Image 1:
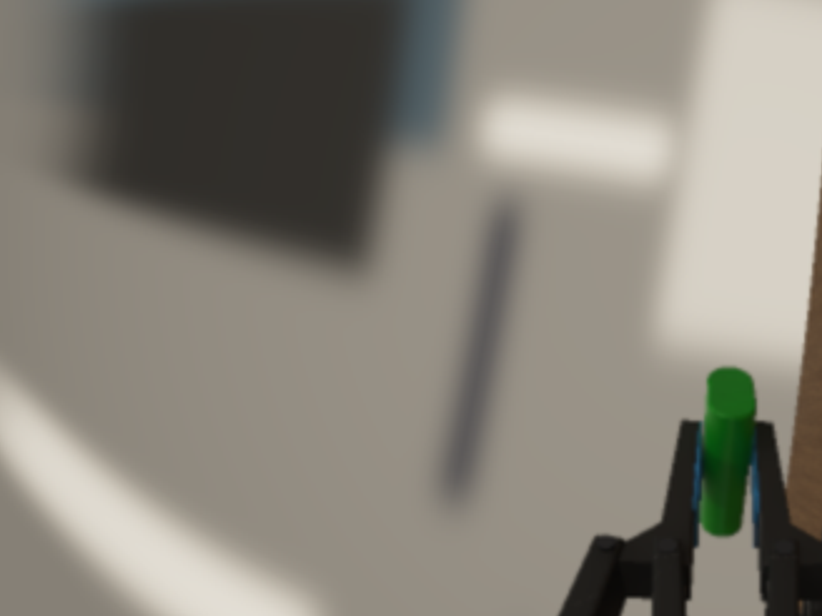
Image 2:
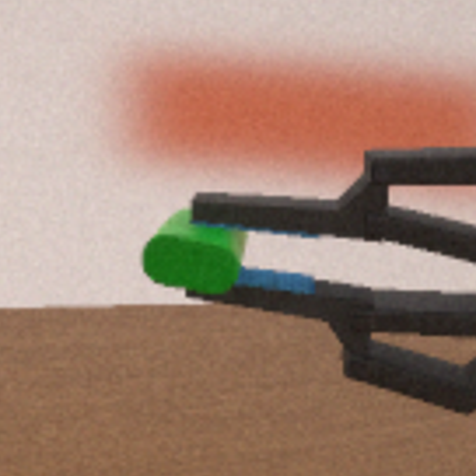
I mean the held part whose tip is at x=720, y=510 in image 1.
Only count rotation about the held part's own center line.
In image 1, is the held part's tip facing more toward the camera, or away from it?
Away

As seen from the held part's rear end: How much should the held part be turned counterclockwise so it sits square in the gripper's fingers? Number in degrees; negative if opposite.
-3.3
